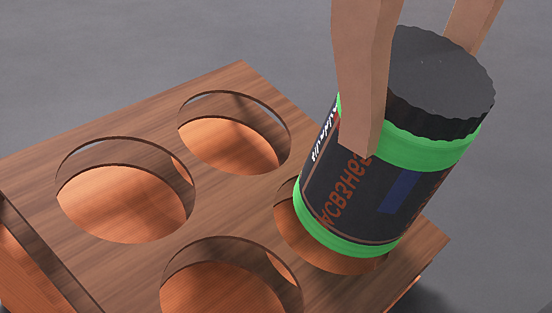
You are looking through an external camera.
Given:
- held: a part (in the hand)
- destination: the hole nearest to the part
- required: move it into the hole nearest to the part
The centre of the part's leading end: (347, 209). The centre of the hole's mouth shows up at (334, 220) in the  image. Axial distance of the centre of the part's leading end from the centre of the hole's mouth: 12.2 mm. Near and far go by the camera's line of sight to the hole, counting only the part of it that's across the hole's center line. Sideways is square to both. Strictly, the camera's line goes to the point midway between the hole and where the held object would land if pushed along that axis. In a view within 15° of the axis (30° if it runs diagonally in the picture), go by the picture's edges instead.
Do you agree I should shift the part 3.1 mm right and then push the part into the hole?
No. That move goes the wrong way. Move the part 3.1 mm left. Then guide it straight in.
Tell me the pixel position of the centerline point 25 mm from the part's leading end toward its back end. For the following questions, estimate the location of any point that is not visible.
(366, 178)
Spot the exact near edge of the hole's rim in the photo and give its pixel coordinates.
(308, 262)
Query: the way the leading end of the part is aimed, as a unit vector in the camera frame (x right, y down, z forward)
[-0.27, 0.66, 0.70]
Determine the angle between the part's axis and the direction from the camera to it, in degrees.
44
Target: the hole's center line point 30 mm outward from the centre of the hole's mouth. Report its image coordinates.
(356, 183)
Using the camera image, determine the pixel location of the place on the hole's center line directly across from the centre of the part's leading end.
(342, 205)
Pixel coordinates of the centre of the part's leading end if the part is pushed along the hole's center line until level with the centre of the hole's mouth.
(338, 224)
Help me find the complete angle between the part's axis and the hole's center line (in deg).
2
